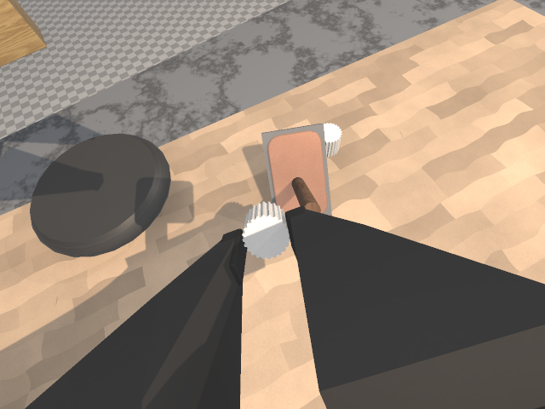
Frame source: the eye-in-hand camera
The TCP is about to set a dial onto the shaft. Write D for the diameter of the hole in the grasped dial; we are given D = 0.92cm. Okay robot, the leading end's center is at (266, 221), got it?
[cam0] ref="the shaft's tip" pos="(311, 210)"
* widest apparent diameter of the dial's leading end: 39 px
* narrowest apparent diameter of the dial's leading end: 36 px
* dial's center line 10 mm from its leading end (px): (266, 229)
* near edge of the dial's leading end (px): (261, 203)
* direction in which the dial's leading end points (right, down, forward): [-0.02, -0.30, 0.95]
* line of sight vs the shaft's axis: 21°
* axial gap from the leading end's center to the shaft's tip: 1 mm
